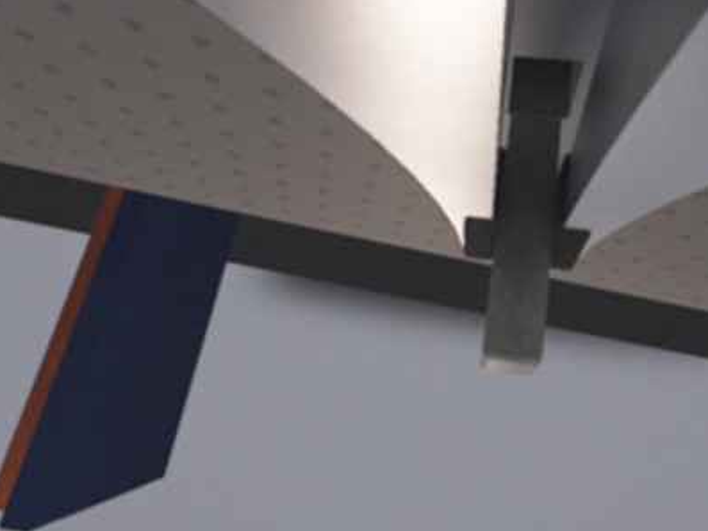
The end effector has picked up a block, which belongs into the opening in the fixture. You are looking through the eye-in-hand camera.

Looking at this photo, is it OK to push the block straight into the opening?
Yes. It's lined up and straight, so guide it straight in.
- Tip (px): (532, 131)
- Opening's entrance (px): (542, 89)
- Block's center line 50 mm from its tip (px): (511, 340)
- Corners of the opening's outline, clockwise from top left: (513, 55), (585, 61), (568, 119), (507, 113)
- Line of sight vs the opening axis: 55°
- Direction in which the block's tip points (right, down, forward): [0.16, -0.92, 0.35]
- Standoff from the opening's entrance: 11.2 mm
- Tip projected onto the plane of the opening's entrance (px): (536, 91)
